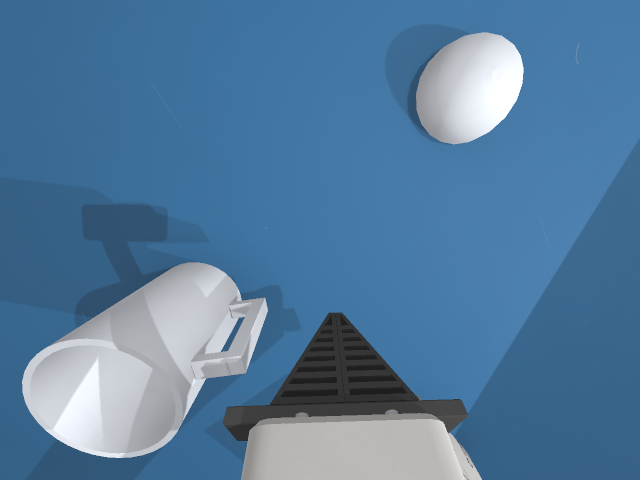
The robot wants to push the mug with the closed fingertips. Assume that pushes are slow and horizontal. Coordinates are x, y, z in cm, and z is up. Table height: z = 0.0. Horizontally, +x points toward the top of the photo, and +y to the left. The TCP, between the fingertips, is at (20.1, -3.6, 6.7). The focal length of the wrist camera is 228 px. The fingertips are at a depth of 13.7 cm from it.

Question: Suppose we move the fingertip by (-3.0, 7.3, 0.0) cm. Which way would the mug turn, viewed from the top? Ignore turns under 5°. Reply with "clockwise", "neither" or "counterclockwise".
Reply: clockwise

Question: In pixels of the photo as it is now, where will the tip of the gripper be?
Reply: (218, 361)

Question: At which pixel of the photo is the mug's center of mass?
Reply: (179, 330)
